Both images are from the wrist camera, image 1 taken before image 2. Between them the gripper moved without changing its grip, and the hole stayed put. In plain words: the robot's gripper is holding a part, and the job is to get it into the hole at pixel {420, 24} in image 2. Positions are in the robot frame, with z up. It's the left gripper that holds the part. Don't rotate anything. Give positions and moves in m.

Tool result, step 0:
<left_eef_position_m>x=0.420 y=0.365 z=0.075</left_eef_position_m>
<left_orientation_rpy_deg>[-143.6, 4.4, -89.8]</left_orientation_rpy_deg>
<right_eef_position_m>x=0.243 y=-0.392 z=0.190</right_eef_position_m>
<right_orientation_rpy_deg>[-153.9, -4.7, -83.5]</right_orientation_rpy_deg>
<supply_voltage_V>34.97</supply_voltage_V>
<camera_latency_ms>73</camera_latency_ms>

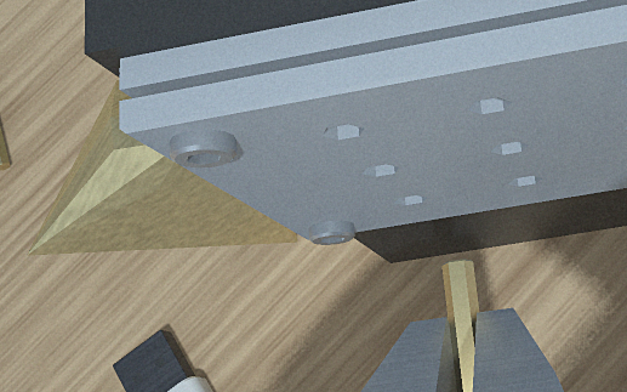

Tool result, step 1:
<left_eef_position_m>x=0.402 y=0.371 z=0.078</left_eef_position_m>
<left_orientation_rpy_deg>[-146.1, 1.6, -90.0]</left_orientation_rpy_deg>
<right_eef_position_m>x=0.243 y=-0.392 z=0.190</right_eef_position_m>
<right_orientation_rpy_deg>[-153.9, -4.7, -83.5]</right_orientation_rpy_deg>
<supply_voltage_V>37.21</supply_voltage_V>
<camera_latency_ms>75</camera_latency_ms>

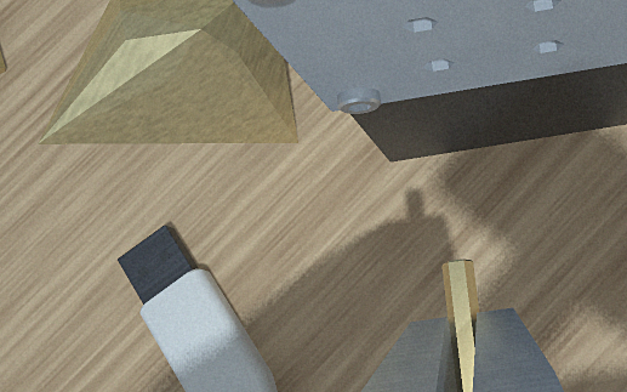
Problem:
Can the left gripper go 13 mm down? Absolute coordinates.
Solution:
x=0.402 y=0.371 z=0.065
